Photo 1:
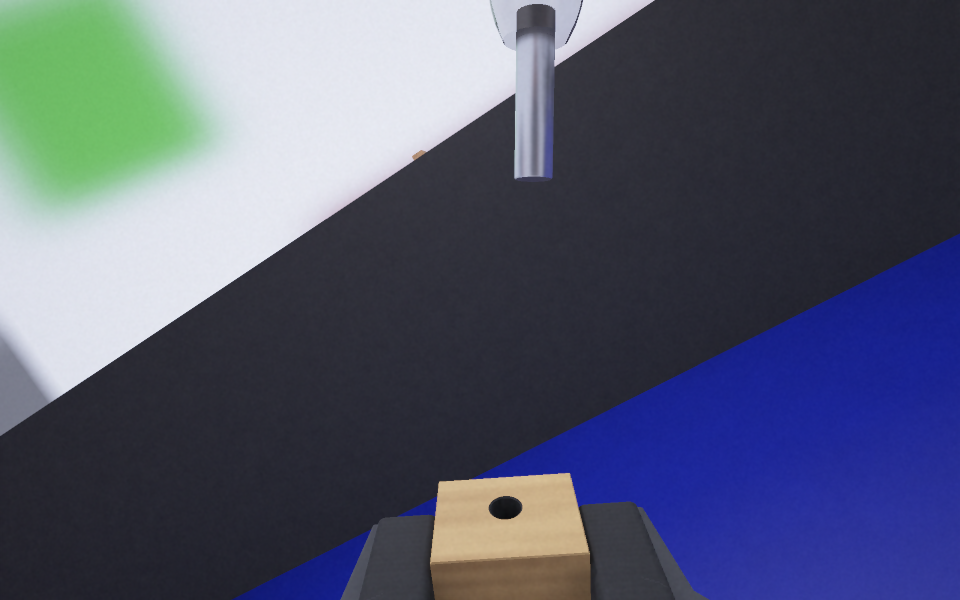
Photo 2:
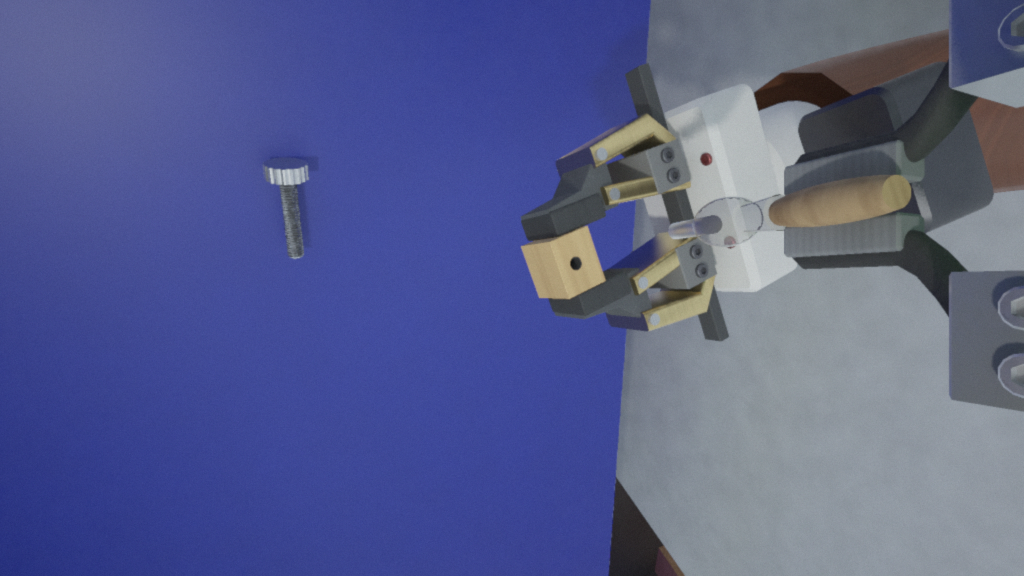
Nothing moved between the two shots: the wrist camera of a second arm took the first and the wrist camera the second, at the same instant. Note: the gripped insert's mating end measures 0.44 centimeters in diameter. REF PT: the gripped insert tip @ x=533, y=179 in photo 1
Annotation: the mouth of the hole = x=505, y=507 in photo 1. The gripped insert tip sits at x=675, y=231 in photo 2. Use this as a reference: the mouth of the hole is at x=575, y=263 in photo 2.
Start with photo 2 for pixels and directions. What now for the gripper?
Swing the gripped insert's rear end 16° away from the camera, pivoting on its tip. Move the gripped insert 7 mm down in the image and 1 mm towards the camera. Then guide it straight in.
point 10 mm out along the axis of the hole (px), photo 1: x=500, y=450
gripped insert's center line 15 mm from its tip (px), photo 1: x=535, y=43
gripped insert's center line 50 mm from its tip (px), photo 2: x=816, y=206
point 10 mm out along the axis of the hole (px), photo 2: x=592, y=262
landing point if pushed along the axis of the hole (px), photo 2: x=576, y=244
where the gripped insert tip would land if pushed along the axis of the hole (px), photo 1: x=549, y=517
